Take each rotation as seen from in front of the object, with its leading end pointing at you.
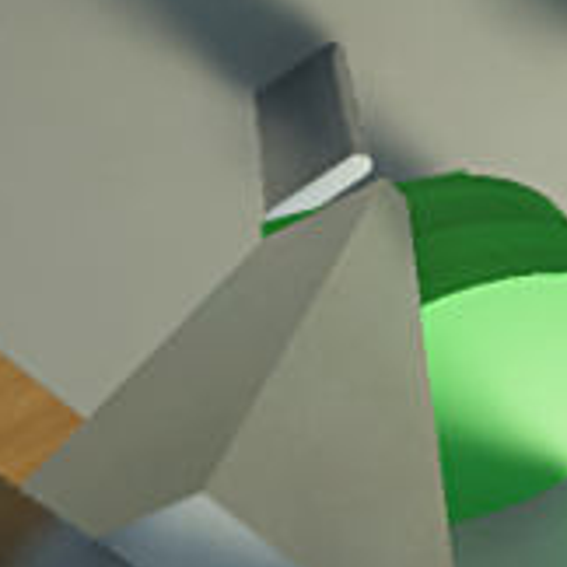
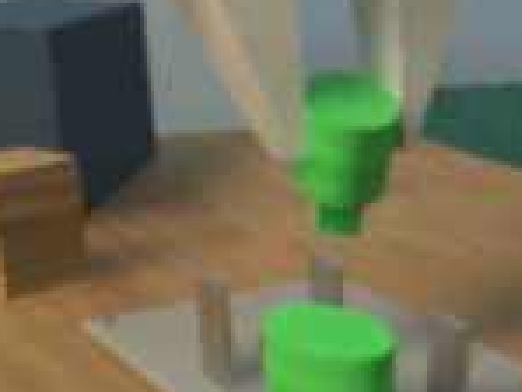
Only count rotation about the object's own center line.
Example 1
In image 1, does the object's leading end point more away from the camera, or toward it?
away
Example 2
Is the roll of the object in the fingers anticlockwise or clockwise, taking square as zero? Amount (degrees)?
anticlockwise, 30.4°
